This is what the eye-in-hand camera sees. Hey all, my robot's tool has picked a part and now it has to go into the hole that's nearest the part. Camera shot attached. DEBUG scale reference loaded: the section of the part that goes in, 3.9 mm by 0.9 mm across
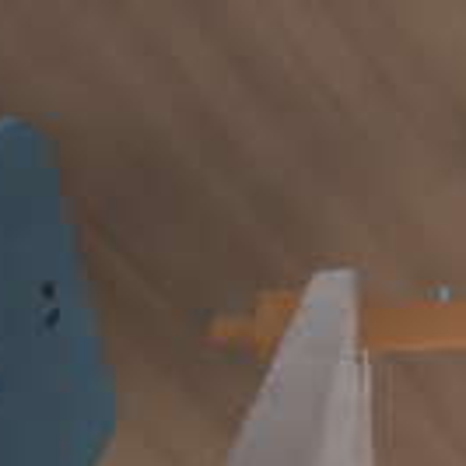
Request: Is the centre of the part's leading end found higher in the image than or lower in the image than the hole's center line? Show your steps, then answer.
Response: Tip at [213, 330], hole at [54, 317]
Gap along the axis ≈ 18.8 mm
Pushed straight in, it lands at [55, 335]
Its miss has a component of 17.8 px down in the image
Scale that way ≈ 8.49 px/mm
Offset = 17.8 / 8.49 = 2.1 mm
=> Lower
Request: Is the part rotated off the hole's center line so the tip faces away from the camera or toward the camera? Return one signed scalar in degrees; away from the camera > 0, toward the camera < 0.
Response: 0
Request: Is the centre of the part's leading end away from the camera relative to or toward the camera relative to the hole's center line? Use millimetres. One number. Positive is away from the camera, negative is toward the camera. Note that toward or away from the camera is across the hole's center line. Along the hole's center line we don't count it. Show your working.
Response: Tip at [213, 330], hole at [54, 317]
Gap along the axis ≈ 18.8 mm
Pushed straight in, it lands at [55, 335]
Its miss has a component of 0.2 px away from the camera
Scale that way ≈ 4.03 px/mm
Offset = 0.2 / 4.03 = 0.0 mm
=> 0.0
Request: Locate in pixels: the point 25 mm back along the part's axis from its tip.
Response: [426, 325]
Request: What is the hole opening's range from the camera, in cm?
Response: 11.6 cm
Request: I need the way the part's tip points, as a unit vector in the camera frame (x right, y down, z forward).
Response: [-1.00, 0.03, 0.04]
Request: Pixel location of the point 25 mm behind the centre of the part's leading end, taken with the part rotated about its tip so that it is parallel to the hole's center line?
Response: [426, 325]
